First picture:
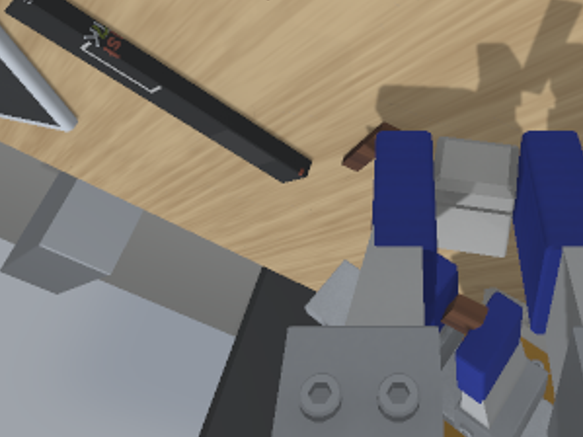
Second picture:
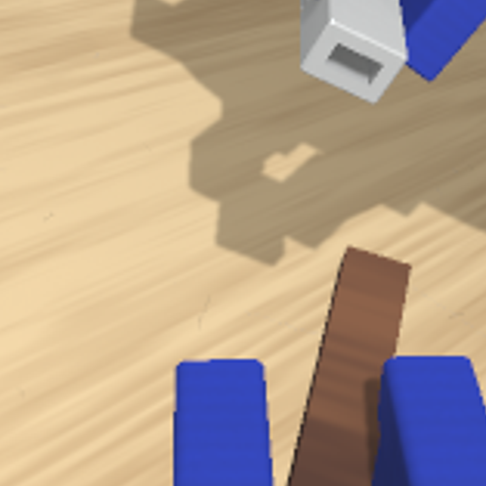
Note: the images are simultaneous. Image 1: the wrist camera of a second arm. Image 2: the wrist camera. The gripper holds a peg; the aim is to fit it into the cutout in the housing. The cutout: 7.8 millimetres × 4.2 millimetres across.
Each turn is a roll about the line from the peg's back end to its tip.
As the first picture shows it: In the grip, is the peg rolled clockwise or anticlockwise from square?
anticlockwise
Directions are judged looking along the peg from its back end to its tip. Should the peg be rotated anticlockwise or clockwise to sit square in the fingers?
anticlockwise
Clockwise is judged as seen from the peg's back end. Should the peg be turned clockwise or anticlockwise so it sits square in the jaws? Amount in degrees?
9° anticlockwise
